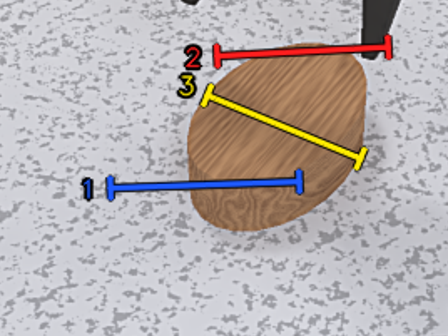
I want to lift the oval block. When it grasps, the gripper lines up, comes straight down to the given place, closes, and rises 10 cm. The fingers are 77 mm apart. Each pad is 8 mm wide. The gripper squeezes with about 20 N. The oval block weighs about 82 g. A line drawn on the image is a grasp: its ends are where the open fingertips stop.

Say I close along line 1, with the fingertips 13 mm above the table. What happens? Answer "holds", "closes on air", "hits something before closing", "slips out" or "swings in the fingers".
hits something before closing
